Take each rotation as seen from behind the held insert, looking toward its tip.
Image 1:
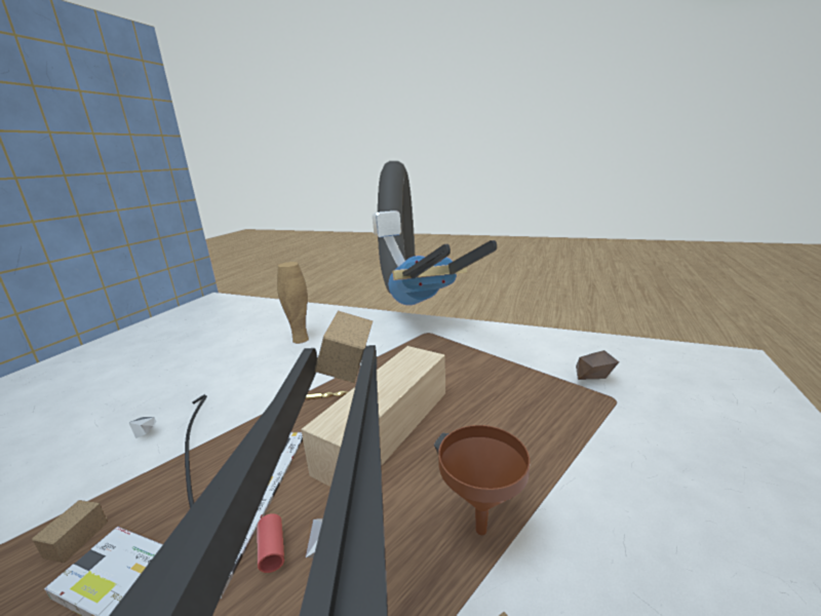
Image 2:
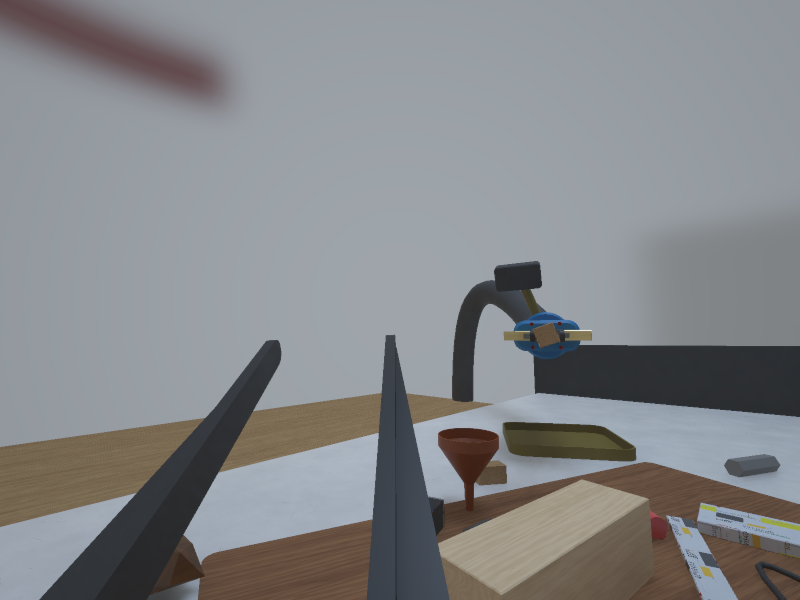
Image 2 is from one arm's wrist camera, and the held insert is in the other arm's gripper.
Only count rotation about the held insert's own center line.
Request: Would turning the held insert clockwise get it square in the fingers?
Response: No
